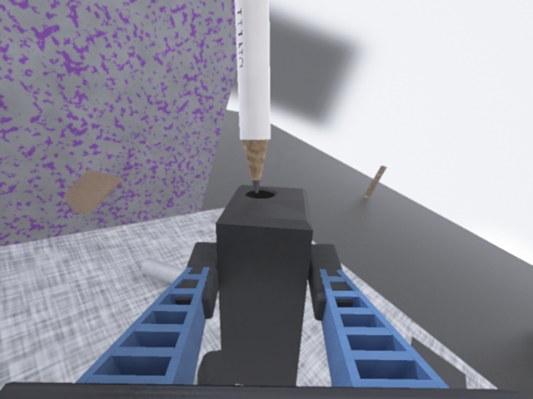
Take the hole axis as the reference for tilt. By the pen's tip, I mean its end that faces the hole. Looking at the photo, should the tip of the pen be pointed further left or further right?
It should be pointed further left.
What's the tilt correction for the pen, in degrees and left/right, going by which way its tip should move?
2° left
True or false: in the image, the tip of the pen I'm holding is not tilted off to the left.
True
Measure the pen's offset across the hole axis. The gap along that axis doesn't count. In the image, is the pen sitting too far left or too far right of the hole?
Left
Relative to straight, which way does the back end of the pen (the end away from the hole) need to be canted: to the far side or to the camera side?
Camera side
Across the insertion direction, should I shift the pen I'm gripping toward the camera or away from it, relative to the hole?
I should shift it away from the camera.
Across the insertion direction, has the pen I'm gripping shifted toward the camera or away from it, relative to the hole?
It has shifted toward the camera.
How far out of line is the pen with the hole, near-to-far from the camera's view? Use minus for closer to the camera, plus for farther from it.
-5 mm
